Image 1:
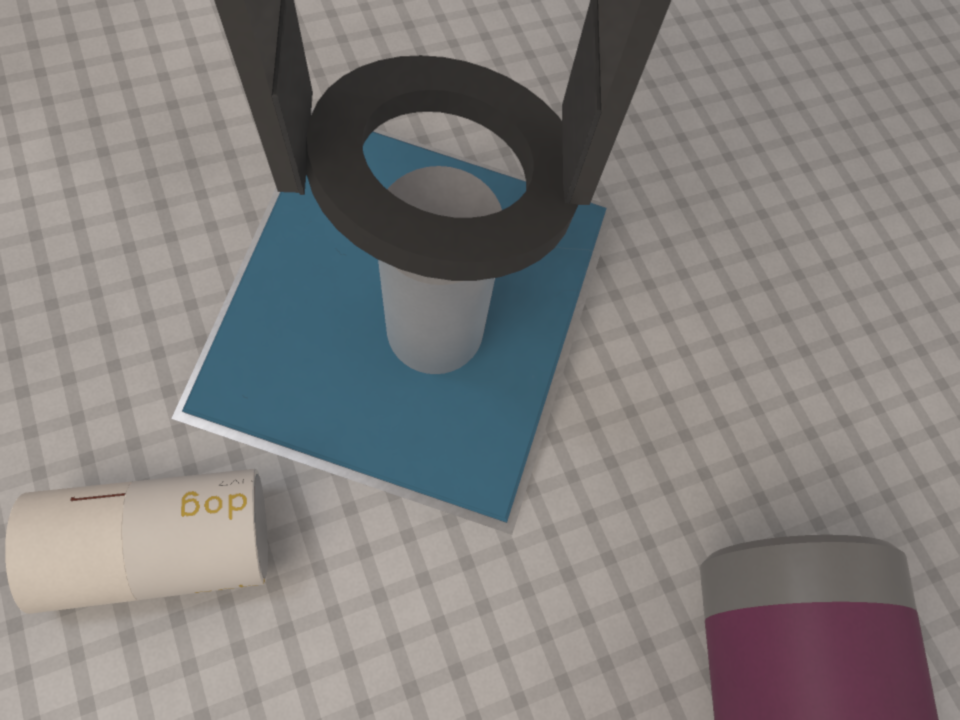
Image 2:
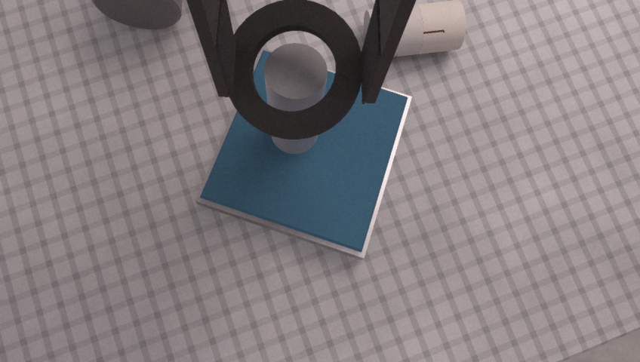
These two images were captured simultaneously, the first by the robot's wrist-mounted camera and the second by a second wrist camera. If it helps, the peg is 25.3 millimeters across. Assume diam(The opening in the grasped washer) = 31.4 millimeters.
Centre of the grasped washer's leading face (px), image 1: x=444, y=172
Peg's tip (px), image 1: x=439, y=224
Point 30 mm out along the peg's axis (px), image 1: x=443, y=142
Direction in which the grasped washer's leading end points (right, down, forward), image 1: [-0.21, 0.52, 0.83]
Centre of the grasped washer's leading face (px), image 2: x=294, y=72
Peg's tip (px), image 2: x=295, y=70
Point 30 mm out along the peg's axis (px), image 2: x=296, y=22
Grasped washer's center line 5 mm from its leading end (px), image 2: x=292, y=68
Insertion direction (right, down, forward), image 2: [-0.06, 0.29, 0.96]
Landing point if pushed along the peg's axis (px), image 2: x=294, y=84
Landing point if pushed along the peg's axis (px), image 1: x=443, y=195
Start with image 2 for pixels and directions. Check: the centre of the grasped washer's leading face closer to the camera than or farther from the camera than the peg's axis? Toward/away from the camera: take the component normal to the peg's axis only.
Closer
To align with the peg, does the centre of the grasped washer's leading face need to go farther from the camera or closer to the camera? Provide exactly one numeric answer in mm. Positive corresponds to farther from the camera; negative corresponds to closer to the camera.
6.3
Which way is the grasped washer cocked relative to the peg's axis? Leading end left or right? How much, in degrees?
9° right
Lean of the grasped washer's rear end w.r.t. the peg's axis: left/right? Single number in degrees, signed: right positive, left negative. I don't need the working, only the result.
-9
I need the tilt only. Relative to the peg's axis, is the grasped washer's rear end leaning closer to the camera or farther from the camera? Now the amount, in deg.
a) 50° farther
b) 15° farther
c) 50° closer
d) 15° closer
d
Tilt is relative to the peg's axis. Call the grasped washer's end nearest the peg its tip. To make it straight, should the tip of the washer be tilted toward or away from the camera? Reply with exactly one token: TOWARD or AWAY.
TOWARD
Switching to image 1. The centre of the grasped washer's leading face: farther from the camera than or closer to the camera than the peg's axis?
Farther
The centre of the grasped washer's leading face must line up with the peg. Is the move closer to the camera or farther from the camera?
Closer
